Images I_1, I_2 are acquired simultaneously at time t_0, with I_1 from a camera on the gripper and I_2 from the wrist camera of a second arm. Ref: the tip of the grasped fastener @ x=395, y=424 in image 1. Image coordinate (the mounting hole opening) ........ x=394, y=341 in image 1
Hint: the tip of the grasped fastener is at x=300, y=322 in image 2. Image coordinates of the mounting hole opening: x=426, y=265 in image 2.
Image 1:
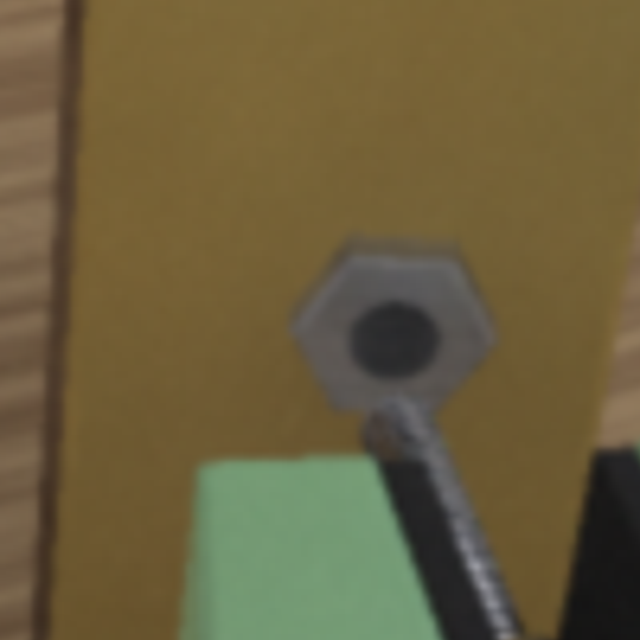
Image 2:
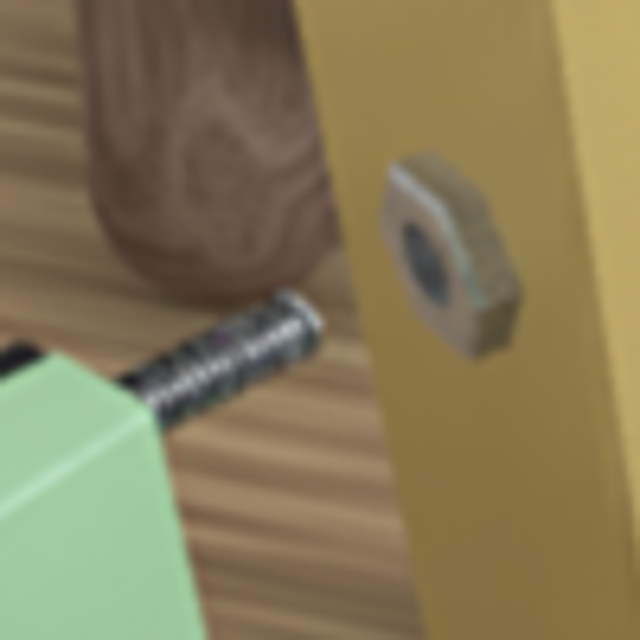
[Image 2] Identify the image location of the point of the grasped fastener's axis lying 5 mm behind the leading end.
x=224, y=362
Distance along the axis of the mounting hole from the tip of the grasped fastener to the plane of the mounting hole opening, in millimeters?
7.6 mm
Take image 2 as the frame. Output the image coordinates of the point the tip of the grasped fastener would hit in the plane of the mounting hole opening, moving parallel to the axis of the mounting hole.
x=426, y=271
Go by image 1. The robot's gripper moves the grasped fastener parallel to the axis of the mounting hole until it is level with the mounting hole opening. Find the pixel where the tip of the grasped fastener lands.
x=390, y=348
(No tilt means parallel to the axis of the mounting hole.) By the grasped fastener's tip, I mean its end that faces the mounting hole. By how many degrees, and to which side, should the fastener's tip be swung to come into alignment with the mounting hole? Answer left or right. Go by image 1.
11 degrees, right
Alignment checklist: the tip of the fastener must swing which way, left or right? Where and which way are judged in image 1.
right
